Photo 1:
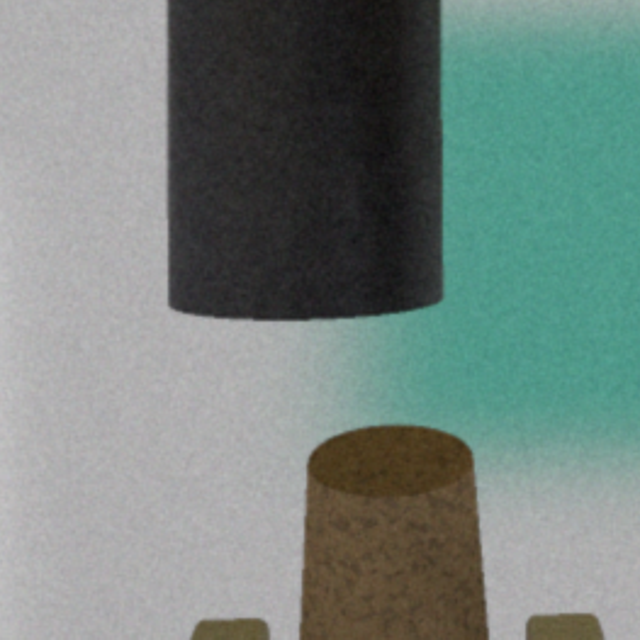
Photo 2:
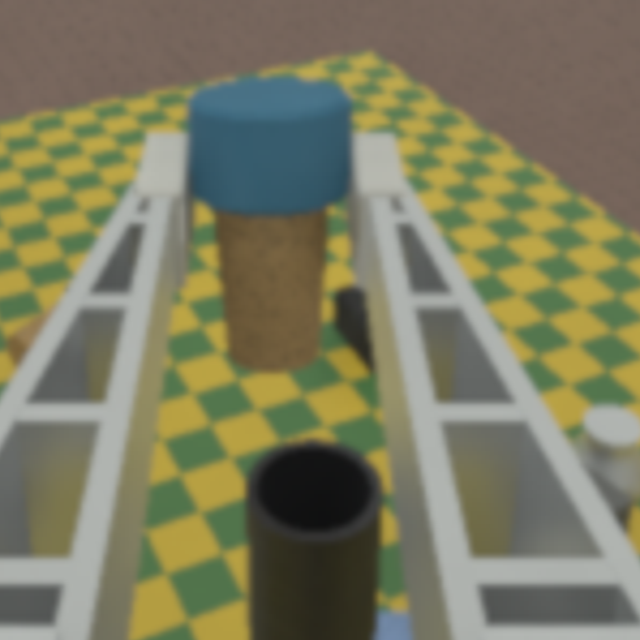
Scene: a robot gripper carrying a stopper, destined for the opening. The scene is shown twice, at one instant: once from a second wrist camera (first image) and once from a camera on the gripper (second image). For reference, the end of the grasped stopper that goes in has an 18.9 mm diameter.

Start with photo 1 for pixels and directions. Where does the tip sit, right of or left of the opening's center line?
Right
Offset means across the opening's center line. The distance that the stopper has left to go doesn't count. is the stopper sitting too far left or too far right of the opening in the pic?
too far right
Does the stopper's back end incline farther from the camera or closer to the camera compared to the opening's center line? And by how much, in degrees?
11° farther
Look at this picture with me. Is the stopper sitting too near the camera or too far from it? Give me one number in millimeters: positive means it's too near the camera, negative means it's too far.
-13.9 mm
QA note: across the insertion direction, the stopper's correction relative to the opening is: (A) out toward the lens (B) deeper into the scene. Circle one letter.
A
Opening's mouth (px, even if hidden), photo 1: (307, 299)
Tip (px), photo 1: (390, 458)
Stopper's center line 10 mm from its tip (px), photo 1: (392, 557)
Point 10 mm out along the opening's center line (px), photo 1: (307, 418)
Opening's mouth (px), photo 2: (314, 487)
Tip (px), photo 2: (273, 351)
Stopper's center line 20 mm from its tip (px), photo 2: (271, 241)
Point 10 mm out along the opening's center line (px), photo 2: (314, 441)
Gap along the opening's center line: 17.1 mm
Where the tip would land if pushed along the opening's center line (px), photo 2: (274, 428)
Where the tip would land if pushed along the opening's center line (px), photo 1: (389, 277)
